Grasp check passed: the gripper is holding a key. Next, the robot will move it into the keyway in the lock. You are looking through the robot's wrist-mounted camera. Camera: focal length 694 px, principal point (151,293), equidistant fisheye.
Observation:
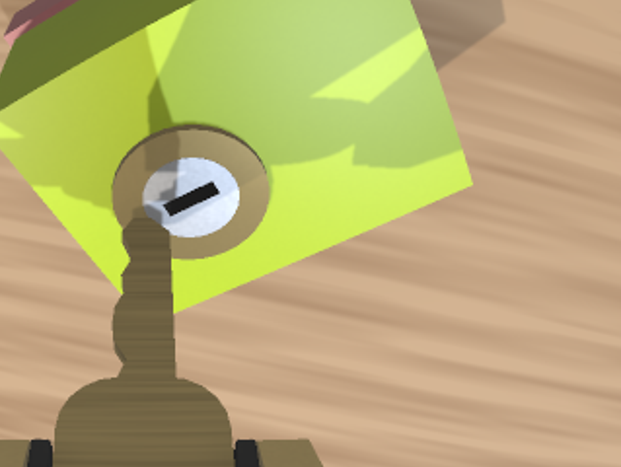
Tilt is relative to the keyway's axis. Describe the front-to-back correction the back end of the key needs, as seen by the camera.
Leaning toward the camera
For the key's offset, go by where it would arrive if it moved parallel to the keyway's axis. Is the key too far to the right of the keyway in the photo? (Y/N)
N
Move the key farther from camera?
No
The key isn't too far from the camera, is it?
Yes, it is.
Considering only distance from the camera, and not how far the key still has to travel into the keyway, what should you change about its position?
Move it closer to the camera
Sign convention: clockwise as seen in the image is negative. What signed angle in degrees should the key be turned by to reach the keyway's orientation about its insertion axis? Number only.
30.9
